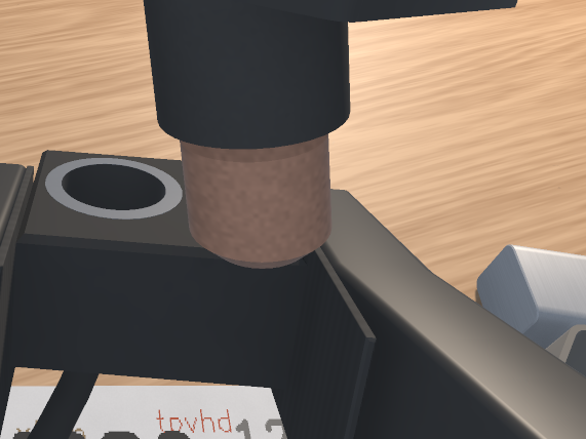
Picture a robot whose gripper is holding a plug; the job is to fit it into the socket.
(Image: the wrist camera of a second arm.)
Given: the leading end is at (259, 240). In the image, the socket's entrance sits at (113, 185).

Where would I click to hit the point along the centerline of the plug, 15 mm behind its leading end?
(249, 101)
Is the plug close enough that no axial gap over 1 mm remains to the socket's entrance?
No
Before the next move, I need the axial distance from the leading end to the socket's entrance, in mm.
5.4
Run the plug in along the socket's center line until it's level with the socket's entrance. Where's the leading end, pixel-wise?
(252, 287)
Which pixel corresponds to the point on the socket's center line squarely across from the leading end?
(116, 148)
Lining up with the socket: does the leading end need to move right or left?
Left
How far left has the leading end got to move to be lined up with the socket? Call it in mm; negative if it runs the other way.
17.5
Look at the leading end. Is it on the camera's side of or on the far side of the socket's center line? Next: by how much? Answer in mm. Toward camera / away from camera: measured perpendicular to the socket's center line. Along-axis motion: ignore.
19.2 mm to the camera's side
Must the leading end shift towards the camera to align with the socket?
No
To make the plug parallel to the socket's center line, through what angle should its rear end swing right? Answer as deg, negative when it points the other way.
12
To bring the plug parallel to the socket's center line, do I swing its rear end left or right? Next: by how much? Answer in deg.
12° right
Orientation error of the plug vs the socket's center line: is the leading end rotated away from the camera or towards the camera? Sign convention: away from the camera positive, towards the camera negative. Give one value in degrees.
3
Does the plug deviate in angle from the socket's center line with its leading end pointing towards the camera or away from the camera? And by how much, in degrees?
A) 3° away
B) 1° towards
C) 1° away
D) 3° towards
A
